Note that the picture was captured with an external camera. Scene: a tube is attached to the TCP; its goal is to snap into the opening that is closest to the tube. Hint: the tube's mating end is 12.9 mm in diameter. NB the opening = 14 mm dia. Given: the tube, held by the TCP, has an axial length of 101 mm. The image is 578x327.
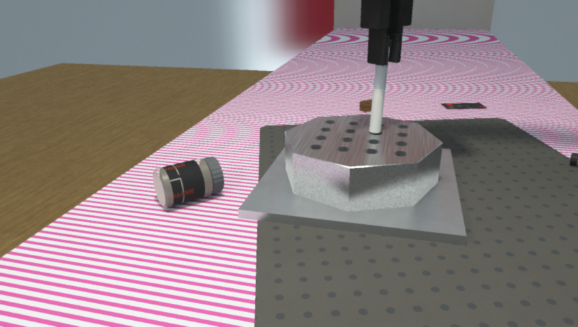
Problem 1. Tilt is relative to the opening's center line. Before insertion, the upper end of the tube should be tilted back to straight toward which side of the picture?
Left
